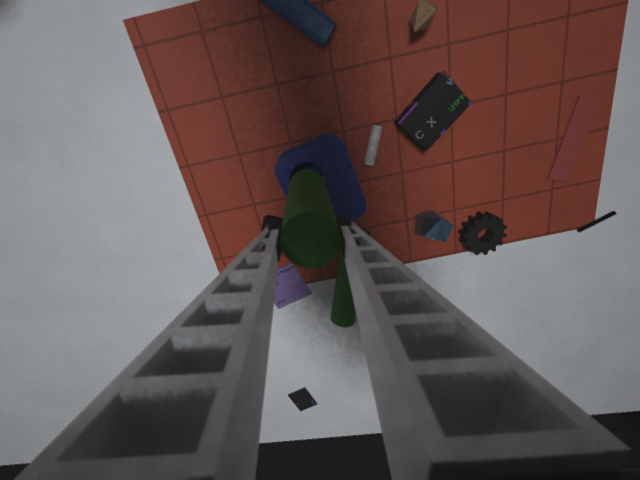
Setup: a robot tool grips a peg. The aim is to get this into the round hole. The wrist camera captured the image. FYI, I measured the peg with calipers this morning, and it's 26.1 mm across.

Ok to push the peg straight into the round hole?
Yes. It's lined up and straight, so push it straight in.
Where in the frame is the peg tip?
(307, 188)
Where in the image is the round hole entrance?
(307, 179)
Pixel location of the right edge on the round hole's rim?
(323, 179)
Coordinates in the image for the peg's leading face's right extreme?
(325, 187)
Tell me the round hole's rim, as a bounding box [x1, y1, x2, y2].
[290, 162, 323, 196]
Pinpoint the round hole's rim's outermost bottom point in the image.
(307, 196)
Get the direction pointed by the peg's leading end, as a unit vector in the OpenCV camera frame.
[-0.04, -0.40, 0.92]
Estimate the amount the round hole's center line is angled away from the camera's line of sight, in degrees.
12°
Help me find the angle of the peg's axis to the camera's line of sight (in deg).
13°
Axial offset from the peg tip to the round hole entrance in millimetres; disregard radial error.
Unclear when looking along the axis: about 6 to 32 mm. A side view would settle it.
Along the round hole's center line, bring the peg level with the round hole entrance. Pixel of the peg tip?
(307, 179)
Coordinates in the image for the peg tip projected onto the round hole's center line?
(307, 188)
